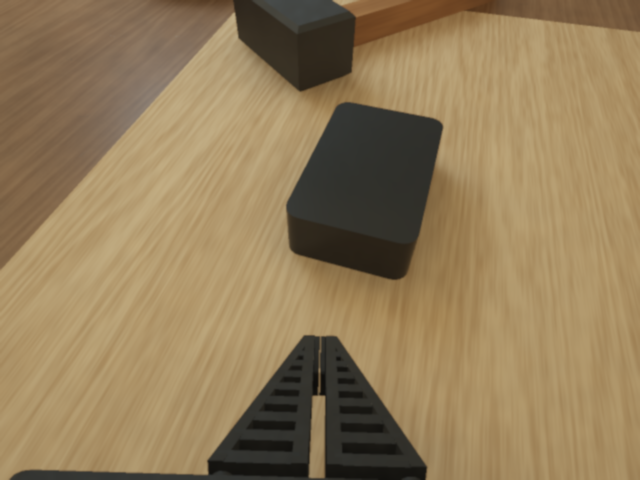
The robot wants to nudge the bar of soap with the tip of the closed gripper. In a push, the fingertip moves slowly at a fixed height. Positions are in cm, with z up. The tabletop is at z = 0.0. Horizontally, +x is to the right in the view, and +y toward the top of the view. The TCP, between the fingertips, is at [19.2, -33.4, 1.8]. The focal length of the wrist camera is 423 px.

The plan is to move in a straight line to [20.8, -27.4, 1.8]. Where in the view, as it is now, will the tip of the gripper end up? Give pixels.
[357, 220]

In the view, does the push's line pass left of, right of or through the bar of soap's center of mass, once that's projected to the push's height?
Through it

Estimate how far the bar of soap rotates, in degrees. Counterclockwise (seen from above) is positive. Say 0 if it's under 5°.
0
